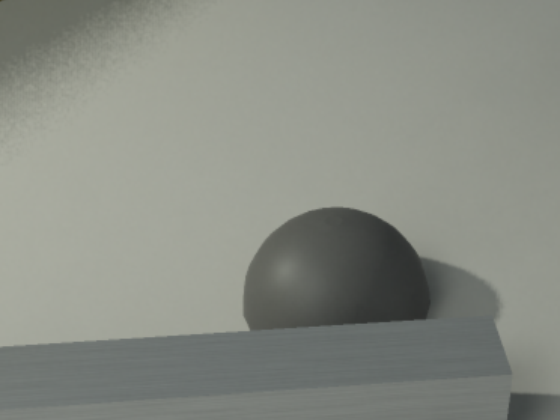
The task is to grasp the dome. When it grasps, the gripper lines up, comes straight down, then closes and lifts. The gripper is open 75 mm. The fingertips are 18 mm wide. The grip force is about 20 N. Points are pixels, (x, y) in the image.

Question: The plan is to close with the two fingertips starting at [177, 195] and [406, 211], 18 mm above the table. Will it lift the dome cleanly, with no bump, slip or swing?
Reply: No
